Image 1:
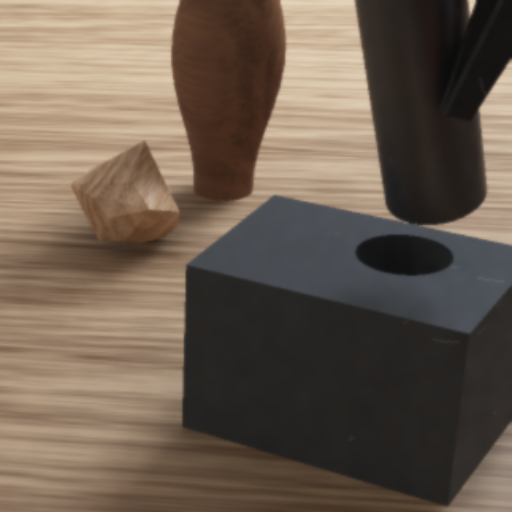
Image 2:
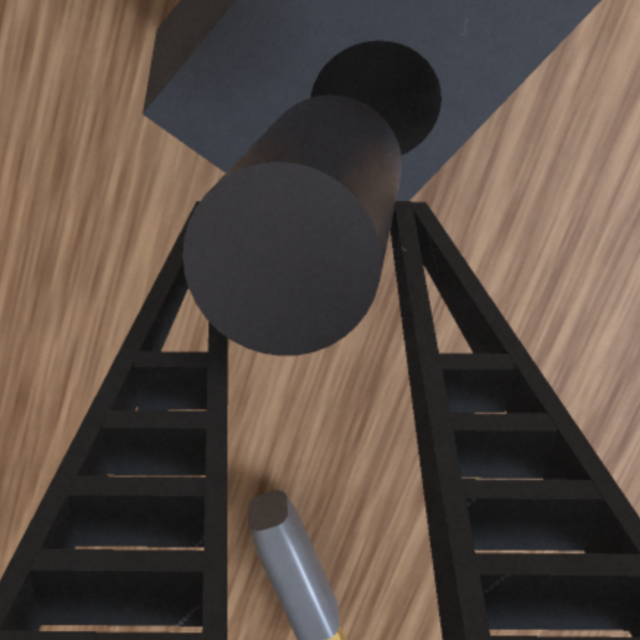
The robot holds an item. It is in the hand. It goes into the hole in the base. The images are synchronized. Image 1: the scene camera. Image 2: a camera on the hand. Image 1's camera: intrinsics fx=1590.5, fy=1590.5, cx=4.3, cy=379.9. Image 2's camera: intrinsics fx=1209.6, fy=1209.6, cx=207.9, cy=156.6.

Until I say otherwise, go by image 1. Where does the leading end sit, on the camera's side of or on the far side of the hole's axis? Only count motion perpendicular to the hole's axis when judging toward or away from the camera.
Camera's side
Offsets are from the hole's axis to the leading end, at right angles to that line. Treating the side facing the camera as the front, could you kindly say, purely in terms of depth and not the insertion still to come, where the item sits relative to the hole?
In front of it
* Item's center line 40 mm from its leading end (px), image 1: (412, 13)
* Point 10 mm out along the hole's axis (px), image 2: (383, 130)
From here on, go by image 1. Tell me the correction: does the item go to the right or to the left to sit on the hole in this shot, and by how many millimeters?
To the left, 4.8 millimeters
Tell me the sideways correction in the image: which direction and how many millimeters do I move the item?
Left, 4.8 mm
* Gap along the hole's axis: 16.2 mm
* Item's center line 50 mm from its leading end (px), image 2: (282, 257)
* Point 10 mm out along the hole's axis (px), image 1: (408, 208)
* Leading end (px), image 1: (435, 194)
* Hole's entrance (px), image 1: (404, 254)
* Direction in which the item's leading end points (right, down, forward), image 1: [0.27, 0.72, 0.64]
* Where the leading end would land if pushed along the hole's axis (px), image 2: (322, 117)
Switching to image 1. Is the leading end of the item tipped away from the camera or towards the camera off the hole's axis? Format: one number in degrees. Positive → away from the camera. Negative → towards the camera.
+15
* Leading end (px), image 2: (331, 164)
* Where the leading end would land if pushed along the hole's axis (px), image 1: (427, 270)
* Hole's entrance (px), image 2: (375, 102)
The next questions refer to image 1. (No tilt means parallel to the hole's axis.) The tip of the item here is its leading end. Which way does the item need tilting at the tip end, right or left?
Left
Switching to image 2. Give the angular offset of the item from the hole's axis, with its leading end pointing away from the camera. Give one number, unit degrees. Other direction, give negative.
+17
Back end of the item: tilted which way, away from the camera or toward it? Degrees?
Toward the camera, 17°
